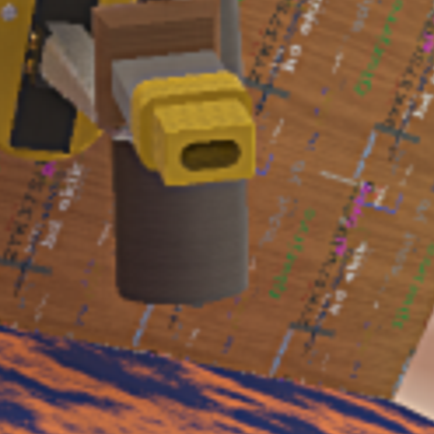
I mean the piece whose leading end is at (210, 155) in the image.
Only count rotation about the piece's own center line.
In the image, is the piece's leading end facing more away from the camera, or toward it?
Toward
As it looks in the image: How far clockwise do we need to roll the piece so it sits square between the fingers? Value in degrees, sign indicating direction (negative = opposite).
13
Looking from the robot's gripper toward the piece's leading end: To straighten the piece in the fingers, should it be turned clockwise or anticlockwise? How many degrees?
Anticlockwise, 13°
